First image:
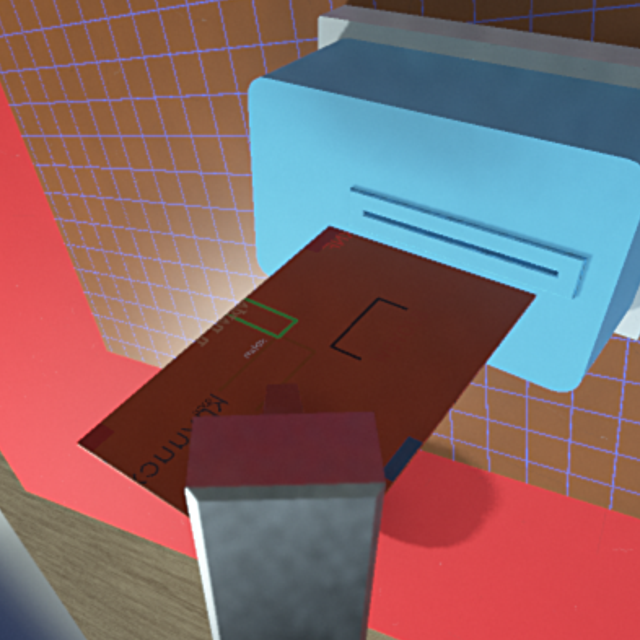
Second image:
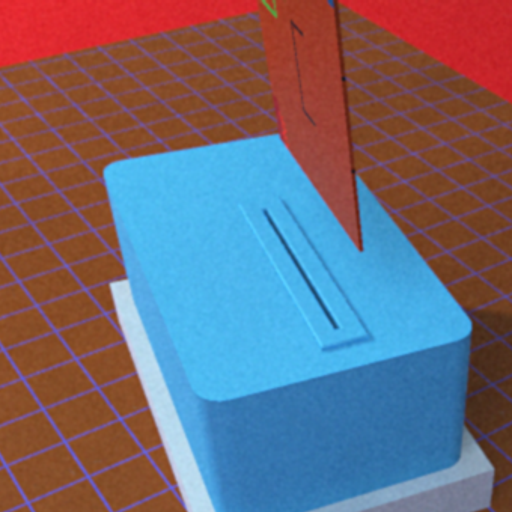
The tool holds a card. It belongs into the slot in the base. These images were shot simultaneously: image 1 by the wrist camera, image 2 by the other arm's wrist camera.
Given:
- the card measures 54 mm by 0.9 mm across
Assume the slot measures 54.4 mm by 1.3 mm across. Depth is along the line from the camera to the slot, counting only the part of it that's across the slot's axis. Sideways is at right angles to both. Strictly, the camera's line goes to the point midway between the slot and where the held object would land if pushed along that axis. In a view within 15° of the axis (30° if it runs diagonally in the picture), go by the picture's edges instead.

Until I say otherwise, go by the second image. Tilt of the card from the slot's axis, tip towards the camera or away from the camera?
away
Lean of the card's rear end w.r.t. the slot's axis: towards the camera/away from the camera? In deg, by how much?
2 degrees towards
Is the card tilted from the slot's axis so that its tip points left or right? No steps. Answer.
right
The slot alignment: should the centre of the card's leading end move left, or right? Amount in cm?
0.6 cm left
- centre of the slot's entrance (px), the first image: [453, 241]
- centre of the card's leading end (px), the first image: [424, 258]
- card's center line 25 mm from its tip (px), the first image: [368, 316]
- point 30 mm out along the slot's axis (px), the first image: [393, 296]
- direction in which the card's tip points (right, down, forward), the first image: [0.61, -0.61, 0.51]
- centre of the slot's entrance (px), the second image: [298, 263]
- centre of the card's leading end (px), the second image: [318, 190]
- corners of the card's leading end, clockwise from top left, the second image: [281, 140], [284, 139], [361, 248], [357, 249]
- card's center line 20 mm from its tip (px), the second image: [306, 107]
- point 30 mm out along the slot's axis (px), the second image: [289, 148]
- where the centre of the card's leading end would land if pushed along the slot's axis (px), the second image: [322, 263]
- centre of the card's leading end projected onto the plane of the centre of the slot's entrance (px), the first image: [462, 224]
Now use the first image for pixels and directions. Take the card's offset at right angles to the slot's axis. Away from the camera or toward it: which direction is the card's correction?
Away from the camera.
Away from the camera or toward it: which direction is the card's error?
Toward the camera.
